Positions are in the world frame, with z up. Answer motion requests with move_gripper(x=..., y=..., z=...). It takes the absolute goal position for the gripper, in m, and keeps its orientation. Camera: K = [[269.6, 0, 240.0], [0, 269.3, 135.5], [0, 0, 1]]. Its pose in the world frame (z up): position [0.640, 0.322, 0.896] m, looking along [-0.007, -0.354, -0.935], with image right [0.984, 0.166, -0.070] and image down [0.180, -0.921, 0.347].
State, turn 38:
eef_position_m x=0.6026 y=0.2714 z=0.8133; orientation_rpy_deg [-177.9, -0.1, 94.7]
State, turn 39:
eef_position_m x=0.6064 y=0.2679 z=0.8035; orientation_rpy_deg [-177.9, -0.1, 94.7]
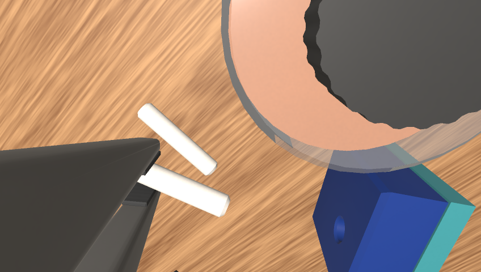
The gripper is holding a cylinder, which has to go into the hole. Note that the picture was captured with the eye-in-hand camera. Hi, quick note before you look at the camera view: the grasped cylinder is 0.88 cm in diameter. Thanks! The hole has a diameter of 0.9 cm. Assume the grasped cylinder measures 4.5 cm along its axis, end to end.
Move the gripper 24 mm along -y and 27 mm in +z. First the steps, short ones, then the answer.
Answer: Now at x=0.6064 y=0.2679 z=0.8035
Move by x=0.0000 y=-0.0240 z=0.0270
x: 0.6064 + 0.0000 = 0.6064
y: 0.2679 - 0.0240 = 0.2439
z: 0.8035 + 0.0270 = 0.8305
So: move_gripper(x=0.6064, y=0.2439, z=0.8305)

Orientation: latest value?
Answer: [-177.9, -0.1, 94.7]

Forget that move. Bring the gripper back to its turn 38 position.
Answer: move_gripper(x=0.6026, y=0.2714, z=0.8133)

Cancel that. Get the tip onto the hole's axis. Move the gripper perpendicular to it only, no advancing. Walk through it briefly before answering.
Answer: Now at x=0.6064 y=0.2679 z=0.8035
Move by x=0.0000 y=-0.0032 z=-0.0036
x: 0.6064 + 0.0000 = 0.6064
y: 0.2679 - 0.0032 = 0.2647
z: 0.8035 - 0.0036 = 0.7999
So: move_gripper(x=0.6064, y=0.2647, z=0.7999)
